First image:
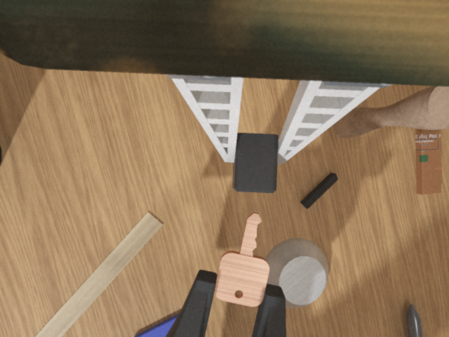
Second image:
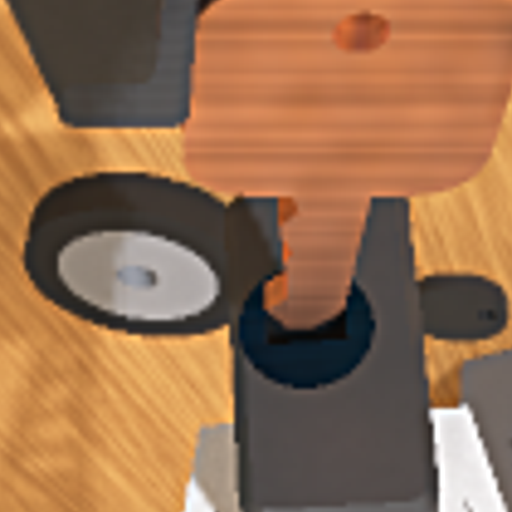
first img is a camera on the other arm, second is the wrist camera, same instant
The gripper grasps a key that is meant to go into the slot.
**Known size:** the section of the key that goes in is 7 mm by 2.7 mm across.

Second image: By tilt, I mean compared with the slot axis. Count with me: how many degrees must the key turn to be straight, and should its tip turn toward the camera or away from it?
6 degrees, away from the camera.

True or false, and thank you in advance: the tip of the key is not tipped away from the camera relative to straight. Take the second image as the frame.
True

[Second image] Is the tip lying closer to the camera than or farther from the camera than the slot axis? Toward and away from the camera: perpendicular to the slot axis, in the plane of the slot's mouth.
closer

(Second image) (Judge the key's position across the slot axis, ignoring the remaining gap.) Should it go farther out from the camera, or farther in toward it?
Farther out from the camera, 3.7 mm.

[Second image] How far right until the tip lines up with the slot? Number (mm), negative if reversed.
0.5

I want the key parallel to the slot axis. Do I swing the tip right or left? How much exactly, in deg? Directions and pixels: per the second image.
10° right

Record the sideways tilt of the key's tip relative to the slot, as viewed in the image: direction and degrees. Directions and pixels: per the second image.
Left, 10°
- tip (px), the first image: (256, 213)
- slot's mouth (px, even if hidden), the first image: (255, 191)
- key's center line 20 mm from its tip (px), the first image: (247, 254)
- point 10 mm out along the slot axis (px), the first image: (254, 212)
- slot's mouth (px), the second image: (305, 326)
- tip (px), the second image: (299, 315)
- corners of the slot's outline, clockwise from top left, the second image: (264, 313), (344, 306), (347, 339), (266, 345)
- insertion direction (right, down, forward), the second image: [0.16, 0.44, 0.88]
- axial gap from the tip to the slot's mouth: 10.0 mm
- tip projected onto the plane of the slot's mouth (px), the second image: (304, 361)
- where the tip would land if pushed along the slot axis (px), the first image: (256, 191)
